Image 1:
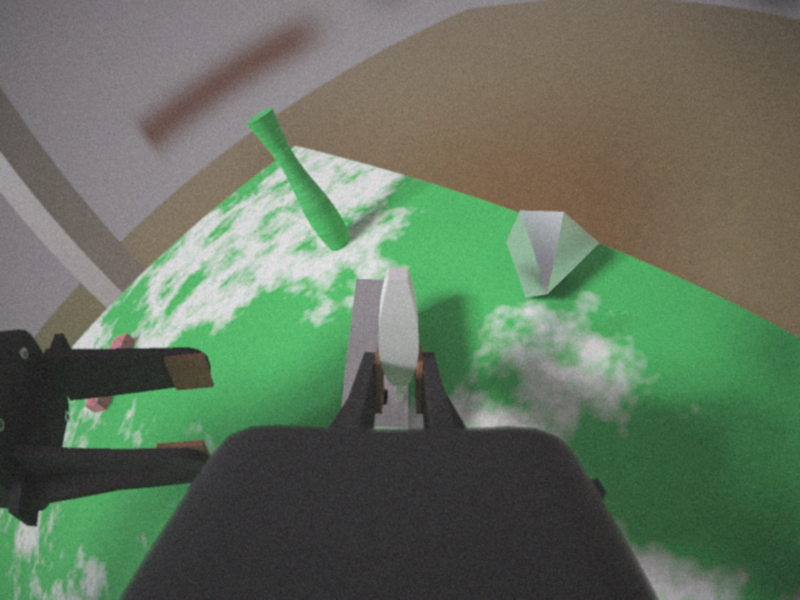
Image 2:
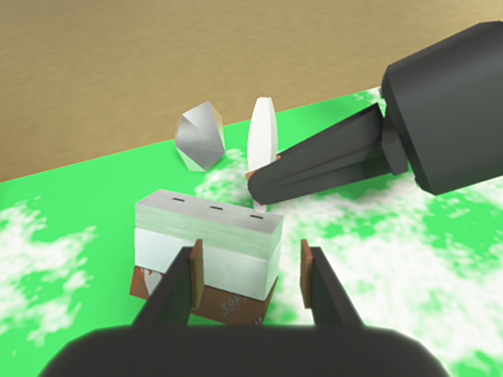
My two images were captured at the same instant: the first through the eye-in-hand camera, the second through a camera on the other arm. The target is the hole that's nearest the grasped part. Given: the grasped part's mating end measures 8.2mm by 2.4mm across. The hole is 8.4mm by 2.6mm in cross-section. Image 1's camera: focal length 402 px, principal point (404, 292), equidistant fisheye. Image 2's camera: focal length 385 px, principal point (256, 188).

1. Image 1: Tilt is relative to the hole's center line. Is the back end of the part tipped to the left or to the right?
left

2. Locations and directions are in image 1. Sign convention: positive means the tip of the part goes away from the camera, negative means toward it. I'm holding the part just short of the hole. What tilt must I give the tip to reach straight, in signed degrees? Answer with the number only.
3

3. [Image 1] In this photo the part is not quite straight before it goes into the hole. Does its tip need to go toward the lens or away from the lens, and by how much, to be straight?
Away from the lens, 3°

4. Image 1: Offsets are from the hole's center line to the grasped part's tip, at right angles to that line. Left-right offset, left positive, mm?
-6.2 mm
